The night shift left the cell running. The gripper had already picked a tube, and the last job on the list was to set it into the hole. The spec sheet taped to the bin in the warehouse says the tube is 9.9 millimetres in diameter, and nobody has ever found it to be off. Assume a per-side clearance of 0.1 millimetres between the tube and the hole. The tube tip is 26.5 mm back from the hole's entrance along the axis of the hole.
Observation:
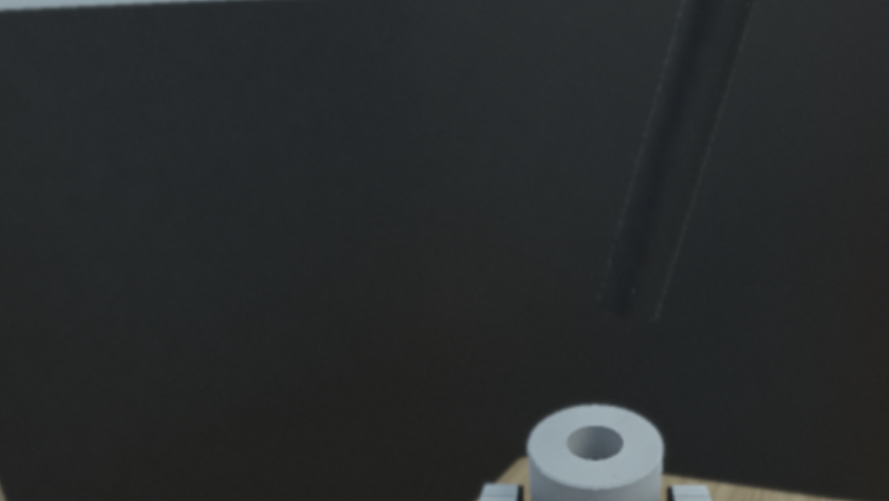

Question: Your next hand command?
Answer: Swing the tube's tail end 15° to the left and 14° nearer to the camera, pivoting on its tip. Move the tube 5 mm to the left. Then push it straight in.

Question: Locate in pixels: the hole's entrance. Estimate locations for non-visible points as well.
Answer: (595, 442)

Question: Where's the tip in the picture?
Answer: (626, 311)

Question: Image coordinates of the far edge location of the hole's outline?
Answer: (595, 425)

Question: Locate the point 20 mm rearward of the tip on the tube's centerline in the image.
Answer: (663, 187)

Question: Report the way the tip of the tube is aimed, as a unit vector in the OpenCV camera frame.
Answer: [-0.26, 0.93, 0.28]

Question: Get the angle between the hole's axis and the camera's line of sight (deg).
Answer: 53°

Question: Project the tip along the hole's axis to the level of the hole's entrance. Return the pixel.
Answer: (623, 443)

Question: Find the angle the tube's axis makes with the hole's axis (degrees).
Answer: 21°
